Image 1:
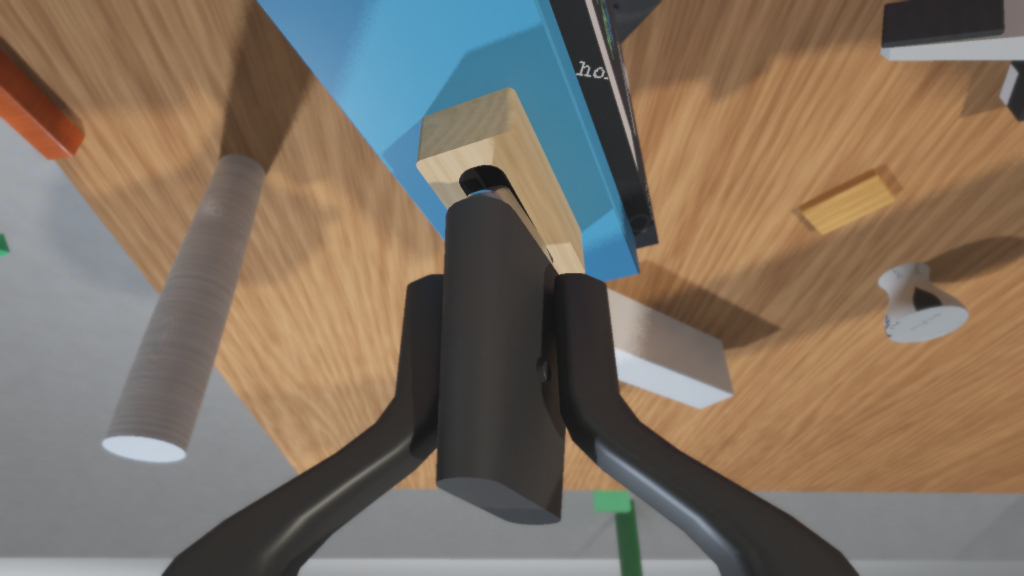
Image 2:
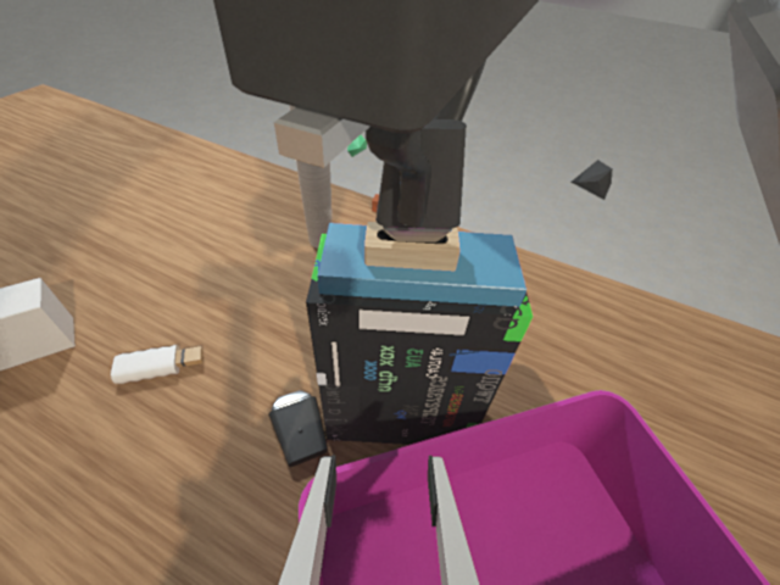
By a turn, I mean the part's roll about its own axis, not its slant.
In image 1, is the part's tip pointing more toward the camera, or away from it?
Away

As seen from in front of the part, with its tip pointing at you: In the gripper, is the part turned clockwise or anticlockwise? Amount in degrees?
Clockwise, 25°

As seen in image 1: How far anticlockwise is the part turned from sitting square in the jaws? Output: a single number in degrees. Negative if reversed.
25
